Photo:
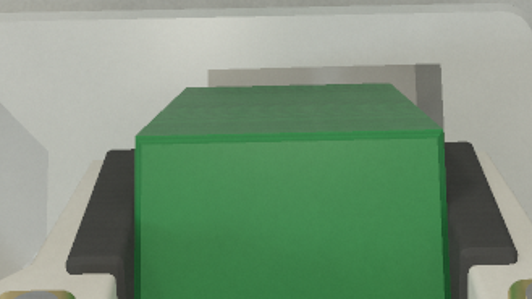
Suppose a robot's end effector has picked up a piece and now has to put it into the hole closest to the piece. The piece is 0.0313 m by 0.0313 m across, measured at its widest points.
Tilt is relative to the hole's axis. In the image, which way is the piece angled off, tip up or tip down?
Tip up
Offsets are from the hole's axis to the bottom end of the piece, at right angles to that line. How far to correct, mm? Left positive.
-6.8 mm
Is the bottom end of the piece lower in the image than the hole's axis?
No
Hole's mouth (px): (329, 189)
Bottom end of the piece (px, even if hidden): (290, 190)
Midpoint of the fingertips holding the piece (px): (291, 239)
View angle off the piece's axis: 12 deg
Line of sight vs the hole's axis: 13 deg
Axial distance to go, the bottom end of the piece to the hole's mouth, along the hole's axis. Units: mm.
Unclear when looking along the axis: roughly 0 to 11 mm. A look from the side would help.
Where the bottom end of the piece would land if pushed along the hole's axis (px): (286, 183)
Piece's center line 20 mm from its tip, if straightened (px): (305, 218)
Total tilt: 6 deg
